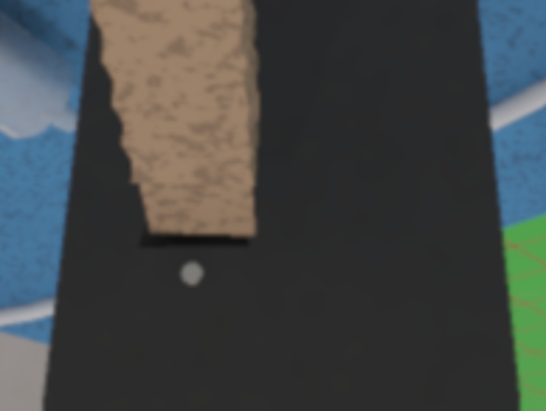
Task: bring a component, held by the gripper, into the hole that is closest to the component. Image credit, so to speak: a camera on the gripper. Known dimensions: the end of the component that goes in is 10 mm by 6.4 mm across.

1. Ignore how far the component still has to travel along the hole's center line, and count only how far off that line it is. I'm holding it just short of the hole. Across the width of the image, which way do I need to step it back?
To the left.

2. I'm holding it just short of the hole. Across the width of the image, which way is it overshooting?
To the right.

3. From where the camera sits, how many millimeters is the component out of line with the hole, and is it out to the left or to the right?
1.2 mm, to the right

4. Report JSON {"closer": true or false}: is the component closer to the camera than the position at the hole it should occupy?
{"closer": true}

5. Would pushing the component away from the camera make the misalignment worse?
No

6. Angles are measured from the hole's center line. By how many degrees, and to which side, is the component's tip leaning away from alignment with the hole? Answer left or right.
2 degrees, left

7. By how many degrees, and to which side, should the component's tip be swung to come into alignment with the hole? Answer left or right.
2 degrees, right
